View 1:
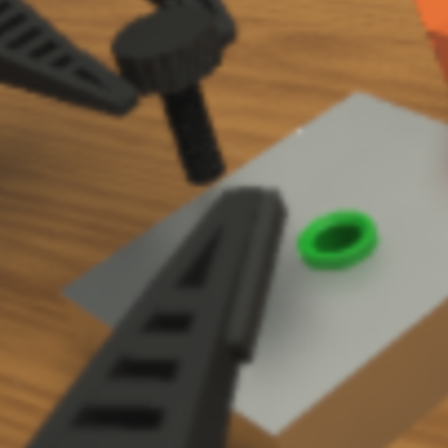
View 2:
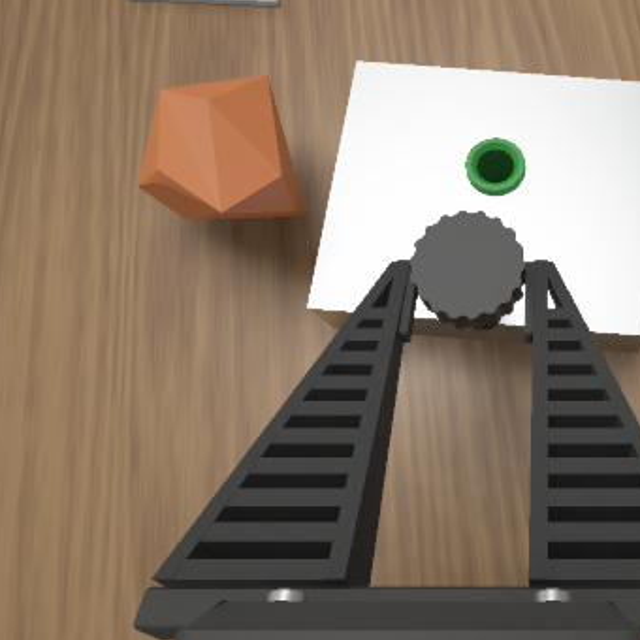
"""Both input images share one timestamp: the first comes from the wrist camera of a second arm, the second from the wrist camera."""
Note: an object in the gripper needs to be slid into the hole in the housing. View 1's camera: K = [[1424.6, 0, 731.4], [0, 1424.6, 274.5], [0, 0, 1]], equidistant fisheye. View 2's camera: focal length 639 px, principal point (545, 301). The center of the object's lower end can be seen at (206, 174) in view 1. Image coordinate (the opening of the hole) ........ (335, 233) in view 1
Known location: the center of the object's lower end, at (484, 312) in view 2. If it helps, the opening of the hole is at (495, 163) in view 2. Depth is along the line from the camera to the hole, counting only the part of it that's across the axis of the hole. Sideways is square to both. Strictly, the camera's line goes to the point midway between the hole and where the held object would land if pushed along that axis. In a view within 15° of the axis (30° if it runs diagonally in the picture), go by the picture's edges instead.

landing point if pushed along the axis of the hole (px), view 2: (484, 314)
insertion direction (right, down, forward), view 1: [0.06, 0.78, 0.62]
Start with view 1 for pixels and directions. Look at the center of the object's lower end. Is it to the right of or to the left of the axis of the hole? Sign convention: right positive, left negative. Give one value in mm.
-24
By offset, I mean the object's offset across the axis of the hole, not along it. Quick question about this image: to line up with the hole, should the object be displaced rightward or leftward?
It should be displaced rightward.
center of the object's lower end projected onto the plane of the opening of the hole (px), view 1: (207, 179)
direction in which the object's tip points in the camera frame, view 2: [0.00, 0.29, 0.96]
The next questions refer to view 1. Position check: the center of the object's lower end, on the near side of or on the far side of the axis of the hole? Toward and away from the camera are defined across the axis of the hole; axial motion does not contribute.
far side
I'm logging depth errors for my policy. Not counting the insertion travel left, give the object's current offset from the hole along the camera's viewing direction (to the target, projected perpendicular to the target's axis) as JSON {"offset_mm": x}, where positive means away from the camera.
{"offset_mm": 38}
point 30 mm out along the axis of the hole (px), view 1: (302, 113)
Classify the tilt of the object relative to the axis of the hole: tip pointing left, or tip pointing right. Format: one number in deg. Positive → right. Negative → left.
0
